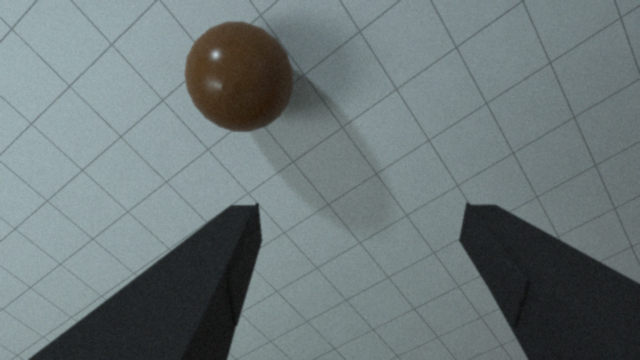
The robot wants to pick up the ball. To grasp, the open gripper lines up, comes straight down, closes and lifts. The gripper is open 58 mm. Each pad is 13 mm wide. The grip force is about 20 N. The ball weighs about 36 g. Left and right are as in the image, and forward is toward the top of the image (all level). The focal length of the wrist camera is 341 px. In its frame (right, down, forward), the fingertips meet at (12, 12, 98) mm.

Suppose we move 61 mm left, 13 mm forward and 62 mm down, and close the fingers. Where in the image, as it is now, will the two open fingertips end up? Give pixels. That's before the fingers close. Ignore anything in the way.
(146, 122) and (277, 122)

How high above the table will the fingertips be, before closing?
40 mm

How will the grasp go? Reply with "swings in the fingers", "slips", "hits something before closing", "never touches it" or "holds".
slips

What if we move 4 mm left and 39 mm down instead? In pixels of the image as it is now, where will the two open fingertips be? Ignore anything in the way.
(267, 169) and (414, 169)

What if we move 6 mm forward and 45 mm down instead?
(278, 151) and (424, 151)

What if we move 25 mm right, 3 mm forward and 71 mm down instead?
(339, 138) and (462, 137)

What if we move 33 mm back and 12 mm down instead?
(272, 283) and (434, 284)

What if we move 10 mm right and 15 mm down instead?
(298, 198) and (476, 198)

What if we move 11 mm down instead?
(267, 204) and (450, 203)

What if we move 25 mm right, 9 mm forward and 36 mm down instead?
(341, 152) and (497, 151)

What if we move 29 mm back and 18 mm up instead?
(256, 347) and (468, 349)
